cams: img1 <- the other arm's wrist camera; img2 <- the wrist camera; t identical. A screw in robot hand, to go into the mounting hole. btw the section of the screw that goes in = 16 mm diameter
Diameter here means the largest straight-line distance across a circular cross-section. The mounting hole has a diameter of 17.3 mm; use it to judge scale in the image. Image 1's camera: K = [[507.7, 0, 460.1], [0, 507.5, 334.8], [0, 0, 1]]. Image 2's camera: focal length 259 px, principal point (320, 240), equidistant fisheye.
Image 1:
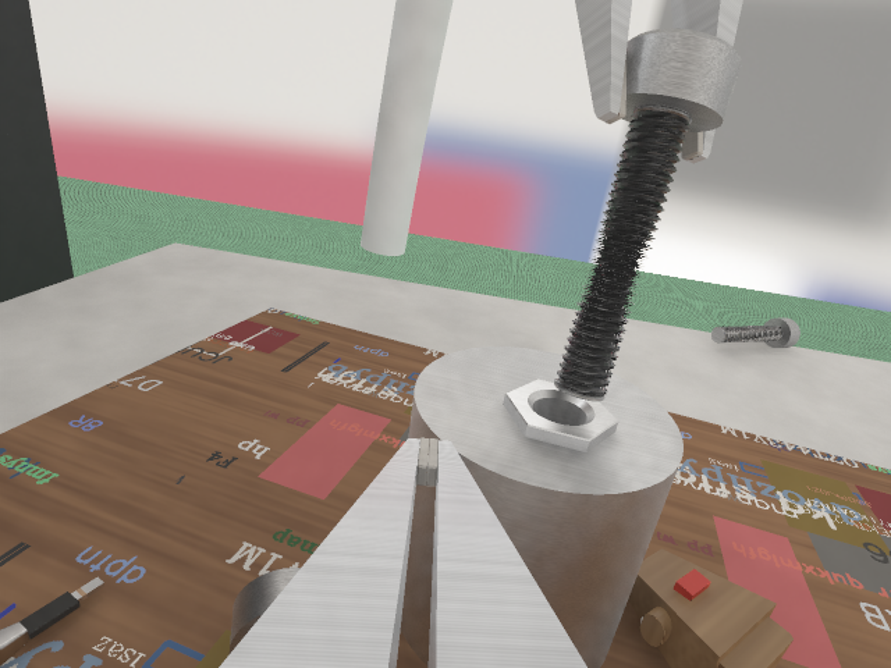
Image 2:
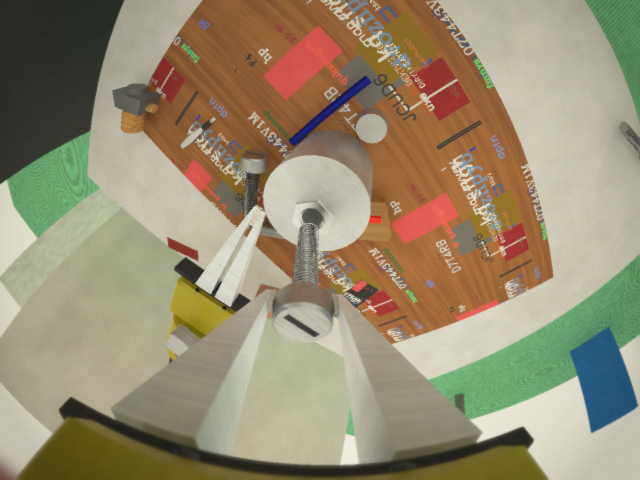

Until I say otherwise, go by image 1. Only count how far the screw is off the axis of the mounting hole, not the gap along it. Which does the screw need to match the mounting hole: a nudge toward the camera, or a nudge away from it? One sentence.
It needs a nudge away from the camera.

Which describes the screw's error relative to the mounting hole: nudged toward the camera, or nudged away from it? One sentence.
It's nudged toward the camera.

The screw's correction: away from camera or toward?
Away from the camera.

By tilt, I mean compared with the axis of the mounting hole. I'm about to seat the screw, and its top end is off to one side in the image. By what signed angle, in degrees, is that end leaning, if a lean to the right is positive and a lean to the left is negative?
2°

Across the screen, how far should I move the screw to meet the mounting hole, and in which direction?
4.0 mm to the left

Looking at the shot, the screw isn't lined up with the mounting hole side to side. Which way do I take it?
Left

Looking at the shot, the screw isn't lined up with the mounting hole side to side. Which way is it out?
Right

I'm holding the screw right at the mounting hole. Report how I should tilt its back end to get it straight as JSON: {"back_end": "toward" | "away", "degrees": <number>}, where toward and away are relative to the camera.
{"back_end": "toward", "degrees": 13}
